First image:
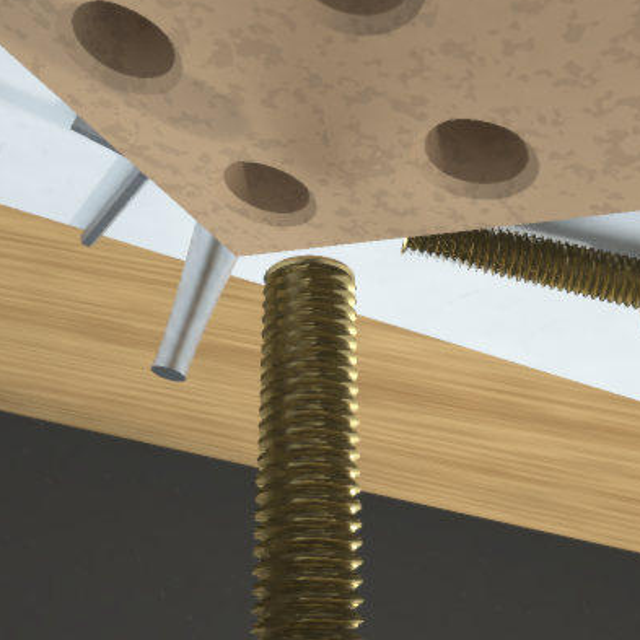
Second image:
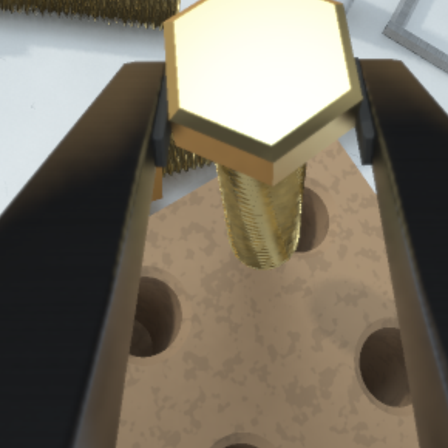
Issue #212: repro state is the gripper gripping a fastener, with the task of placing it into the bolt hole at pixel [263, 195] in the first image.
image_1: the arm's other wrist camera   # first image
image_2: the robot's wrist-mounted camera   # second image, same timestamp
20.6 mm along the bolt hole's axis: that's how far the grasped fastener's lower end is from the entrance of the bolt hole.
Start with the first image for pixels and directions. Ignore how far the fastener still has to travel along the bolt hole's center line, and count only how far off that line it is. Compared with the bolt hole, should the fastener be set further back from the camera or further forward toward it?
Further back

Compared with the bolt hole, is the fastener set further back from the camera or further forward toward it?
Further forward

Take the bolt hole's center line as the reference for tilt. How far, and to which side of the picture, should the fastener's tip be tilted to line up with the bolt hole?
14° to the right

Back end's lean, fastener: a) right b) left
a

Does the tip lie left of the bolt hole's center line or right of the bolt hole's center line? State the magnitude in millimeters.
right, 12.5 mm

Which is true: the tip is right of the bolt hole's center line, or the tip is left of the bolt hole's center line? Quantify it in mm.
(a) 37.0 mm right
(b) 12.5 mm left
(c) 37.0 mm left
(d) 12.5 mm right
d

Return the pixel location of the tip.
(309, 276)

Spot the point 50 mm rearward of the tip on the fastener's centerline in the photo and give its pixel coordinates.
(307, 590)

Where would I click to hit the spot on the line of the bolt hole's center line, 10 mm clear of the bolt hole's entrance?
(248, 238)

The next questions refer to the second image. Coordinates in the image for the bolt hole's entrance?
(298, 215)

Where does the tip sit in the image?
(262, 235)

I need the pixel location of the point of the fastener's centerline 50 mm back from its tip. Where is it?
(261, 155)

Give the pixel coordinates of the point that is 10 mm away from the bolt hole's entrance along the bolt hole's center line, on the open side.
(310, 203)

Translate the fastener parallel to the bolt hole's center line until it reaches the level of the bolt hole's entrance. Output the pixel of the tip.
(242, 257)

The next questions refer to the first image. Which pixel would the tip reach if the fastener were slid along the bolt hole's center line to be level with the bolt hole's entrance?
(338, 179)

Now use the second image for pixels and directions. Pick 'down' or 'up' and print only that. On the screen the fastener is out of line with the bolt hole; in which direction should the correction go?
up
